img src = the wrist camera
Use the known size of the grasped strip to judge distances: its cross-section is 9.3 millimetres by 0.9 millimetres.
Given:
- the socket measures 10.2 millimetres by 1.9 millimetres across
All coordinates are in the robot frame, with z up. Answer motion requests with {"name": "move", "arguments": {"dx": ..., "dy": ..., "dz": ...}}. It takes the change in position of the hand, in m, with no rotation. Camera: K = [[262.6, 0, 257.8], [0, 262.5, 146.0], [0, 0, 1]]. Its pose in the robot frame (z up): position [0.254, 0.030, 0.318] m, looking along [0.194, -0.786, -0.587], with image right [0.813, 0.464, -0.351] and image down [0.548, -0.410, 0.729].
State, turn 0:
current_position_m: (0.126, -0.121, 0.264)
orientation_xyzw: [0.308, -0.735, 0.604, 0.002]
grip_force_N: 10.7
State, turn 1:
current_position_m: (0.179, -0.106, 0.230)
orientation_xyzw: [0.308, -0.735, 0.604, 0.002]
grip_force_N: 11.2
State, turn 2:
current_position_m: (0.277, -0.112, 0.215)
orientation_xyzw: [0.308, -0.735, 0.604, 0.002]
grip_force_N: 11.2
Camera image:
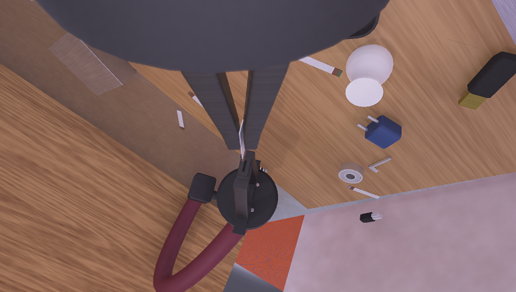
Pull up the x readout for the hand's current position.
0.277 m
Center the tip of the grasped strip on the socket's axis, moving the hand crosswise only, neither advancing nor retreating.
{"name": "move", "arguments": {"dx": 0.000, "dy": 0.000, "dz": 0.000}}
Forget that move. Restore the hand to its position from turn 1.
{"name": "move", "arguments": {"dx": -0.098, "dy": 0.006, "dz": 0.015}}
